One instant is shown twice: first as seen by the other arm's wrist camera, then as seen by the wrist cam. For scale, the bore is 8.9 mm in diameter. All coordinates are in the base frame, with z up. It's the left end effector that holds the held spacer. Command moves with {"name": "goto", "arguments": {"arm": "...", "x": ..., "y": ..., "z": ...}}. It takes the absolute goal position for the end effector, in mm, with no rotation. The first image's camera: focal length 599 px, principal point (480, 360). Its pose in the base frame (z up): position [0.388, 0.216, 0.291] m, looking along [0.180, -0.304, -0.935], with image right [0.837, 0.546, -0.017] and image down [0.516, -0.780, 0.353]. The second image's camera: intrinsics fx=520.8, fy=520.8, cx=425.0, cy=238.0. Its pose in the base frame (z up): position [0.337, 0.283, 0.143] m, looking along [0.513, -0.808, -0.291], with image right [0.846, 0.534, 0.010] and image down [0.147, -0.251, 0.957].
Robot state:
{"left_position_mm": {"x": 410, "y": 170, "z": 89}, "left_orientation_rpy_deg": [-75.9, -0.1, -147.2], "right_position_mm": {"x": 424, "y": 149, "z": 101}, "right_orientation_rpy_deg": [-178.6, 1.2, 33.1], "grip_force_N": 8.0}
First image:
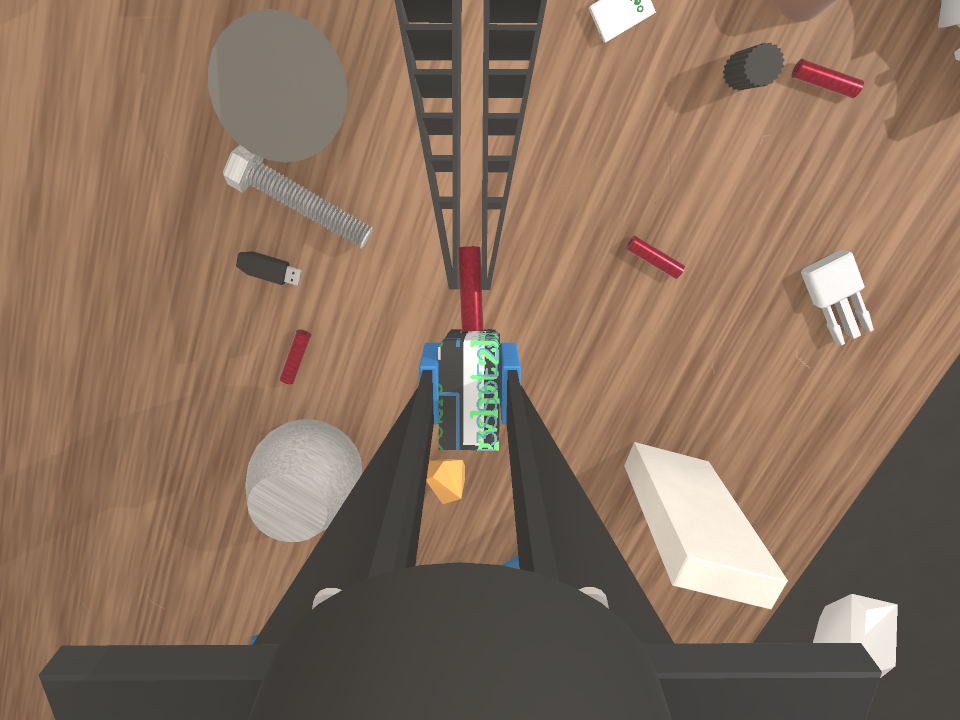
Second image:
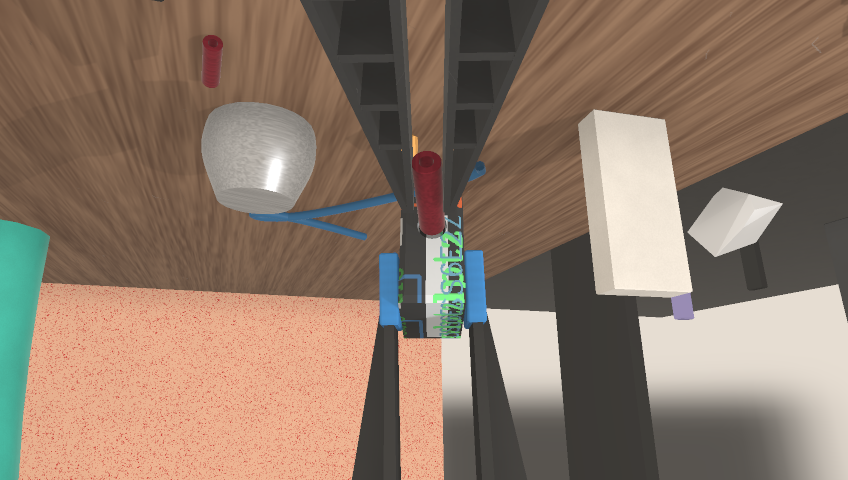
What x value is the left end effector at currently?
410
